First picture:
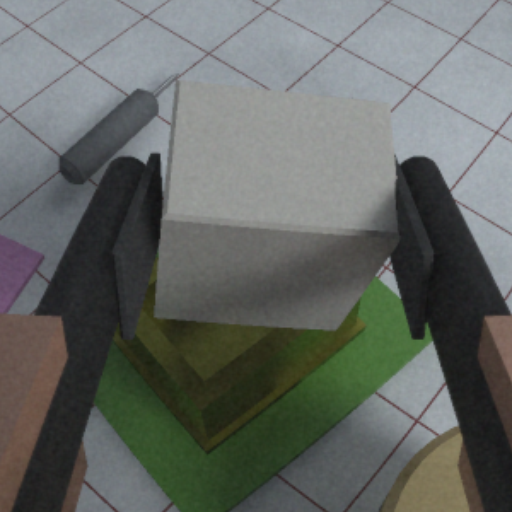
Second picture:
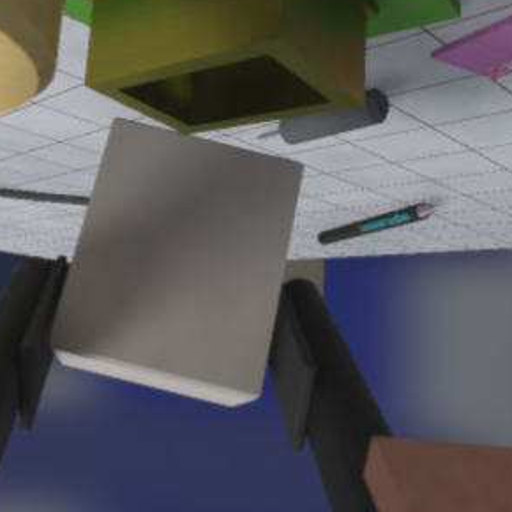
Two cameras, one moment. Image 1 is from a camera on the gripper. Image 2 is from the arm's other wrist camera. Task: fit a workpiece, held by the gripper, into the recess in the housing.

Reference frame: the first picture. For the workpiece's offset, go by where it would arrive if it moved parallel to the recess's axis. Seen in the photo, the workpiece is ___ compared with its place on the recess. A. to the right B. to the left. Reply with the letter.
A

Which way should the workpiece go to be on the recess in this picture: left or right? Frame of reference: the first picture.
left

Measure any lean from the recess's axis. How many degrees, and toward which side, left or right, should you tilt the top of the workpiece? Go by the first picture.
9 degrees, left

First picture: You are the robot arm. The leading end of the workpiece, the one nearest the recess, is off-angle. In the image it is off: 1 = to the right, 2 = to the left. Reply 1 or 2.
2

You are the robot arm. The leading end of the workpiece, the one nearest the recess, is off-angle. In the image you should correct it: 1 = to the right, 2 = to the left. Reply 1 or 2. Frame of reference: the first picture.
1

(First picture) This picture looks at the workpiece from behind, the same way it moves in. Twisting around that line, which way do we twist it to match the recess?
Counterclockwise.

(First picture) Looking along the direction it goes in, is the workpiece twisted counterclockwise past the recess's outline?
No.

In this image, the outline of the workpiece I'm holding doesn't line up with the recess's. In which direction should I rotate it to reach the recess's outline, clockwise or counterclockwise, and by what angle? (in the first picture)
Counterclockwise, 41°.

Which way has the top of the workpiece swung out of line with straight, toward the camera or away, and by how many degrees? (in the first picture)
Toward the camera, 8°

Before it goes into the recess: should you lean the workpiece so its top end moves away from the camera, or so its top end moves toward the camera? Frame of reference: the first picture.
away

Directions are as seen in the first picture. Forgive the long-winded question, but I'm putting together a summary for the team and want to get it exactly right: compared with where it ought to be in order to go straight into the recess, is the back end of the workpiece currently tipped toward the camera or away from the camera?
Toward

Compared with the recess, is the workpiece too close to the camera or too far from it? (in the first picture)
Too close
